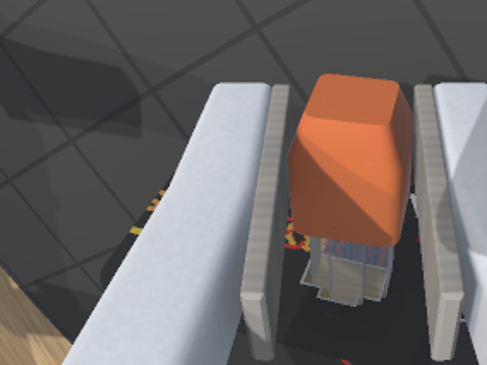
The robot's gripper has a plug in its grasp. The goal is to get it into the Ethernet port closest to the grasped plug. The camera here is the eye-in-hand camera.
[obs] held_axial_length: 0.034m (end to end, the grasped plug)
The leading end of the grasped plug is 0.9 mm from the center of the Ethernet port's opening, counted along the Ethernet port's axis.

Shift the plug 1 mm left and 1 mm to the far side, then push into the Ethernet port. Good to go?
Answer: No. Tilt the plug's back end 5 degrees right and 6 degrees to the far side, pivoting on its tip. Then make that move, and guide it straight in.

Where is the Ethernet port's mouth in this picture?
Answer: x=345, y=276

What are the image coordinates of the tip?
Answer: x=353, y=277

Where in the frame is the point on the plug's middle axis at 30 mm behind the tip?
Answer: x=353, y=125

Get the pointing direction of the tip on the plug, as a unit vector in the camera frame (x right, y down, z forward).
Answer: [0.00, 0.83, 0.55]

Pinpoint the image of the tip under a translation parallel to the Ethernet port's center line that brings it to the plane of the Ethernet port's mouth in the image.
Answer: x=352, y=281
